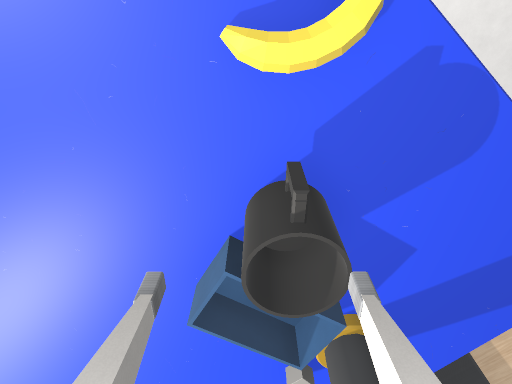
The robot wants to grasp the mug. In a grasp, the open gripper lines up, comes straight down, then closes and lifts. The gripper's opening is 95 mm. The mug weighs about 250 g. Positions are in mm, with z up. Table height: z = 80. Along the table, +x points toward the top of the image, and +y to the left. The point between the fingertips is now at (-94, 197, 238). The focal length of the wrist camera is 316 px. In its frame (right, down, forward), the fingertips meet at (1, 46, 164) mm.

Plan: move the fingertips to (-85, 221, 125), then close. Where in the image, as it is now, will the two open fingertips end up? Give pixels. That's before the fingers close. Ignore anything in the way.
(170, 174) and (285, 174)

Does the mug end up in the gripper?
No.
